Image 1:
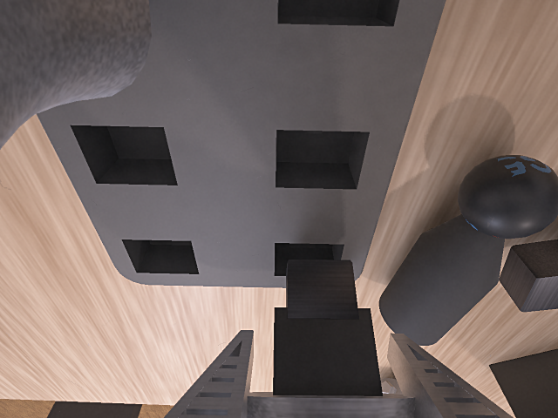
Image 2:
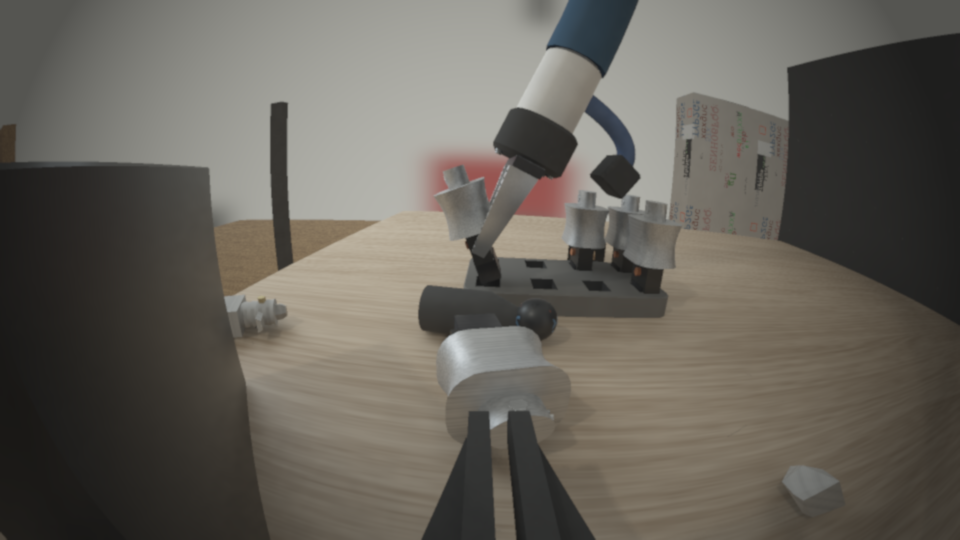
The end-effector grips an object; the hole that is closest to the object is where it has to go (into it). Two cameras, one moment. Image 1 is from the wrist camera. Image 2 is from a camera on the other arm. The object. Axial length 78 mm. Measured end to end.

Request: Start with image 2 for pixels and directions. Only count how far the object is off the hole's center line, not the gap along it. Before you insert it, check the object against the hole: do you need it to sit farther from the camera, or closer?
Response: Farther

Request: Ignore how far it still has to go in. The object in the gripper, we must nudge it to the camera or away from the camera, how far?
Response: Away from the camera, 2.6 mm.

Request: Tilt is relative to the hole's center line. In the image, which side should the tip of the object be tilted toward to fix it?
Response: Left

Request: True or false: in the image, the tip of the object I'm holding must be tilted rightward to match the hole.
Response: False

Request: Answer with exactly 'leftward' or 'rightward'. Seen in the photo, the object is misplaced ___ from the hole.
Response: rightward

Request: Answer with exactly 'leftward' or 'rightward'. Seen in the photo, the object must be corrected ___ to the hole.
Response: leftward
